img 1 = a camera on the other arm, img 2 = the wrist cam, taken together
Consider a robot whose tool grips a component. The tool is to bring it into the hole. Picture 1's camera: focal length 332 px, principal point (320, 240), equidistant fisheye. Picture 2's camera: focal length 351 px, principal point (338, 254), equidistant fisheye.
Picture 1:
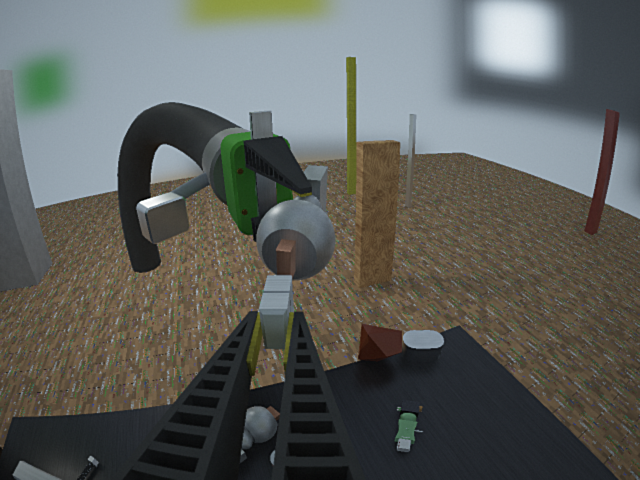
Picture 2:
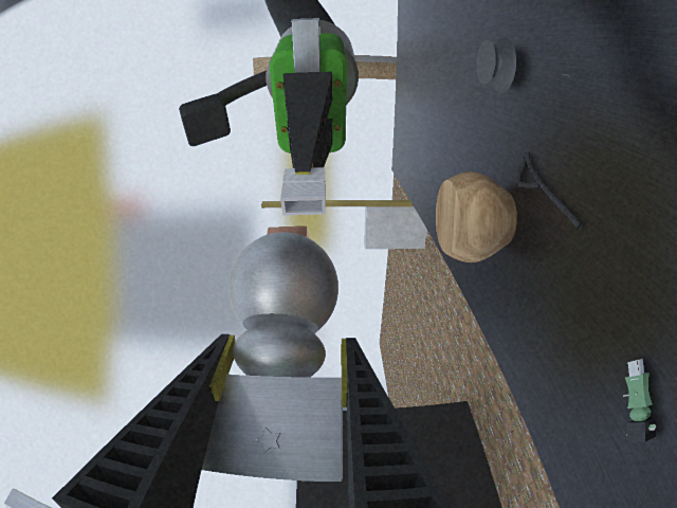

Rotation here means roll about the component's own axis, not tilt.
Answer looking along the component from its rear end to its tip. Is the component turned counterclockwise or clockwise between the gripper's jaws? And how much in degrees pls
Counterclockwise, 3°
